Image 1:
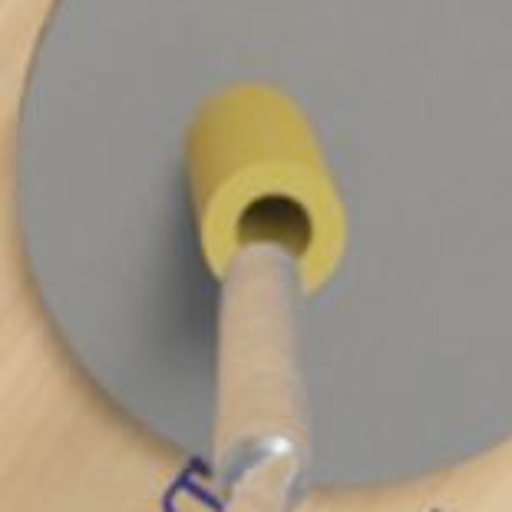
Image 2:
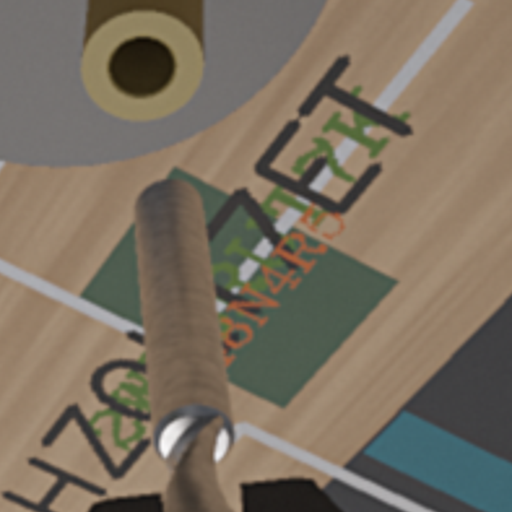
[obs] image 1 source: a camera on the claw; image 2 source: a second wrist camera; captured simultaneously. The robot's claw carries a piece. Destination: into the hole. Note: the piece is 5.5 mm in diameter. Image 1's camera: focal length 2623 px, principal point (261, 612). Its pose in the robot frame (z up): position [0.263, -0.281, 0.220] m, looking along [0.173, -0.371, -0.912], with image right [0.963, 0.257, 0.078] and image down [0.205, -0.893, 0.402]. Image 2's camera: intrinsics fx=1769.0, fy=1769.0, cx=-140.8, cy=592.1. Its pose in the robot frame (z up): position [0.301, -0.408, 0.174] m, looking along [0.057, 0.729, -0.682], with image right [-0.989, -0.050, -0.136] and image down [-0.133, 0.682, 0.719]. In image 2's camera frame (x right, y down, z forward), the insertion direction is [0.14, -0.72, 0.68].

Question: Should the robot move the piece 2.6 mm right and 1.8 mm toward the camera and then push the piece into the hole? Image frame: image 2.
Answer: Not yet. That move goes the wrong way. Swing the piece's rear end 3.9 degrees left and 4.9 degrees away from the camera, pivoting on its leading end. Move the piece 2.6 mm left and 1.8 mm toward the camera. Then push it straight in.
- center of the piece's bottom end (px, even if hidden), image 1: (262, 278)
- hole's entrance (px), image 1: (274, 232)
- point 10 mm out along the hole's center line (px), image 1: (286, 271)
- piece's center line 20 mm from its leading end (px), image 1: (262, 398)
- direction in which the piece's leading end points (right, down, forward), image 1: [0.00, -0.47, 0.88]
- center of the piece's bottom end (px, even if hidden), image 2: (167, 206)
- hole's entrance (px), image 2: (141, 67)
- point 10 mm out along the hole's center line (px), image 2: (138, 129)
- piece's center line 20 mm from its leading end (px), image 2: (183, 343)
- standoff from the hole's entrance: 18.6 mm
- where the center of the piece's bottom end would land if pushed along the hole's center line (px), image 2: (171, 85)
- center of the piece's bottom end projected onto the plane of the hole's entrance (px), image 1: (242, 205)

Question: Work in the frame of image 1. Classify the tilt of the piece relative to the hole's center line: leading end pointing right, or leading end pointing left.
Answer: right
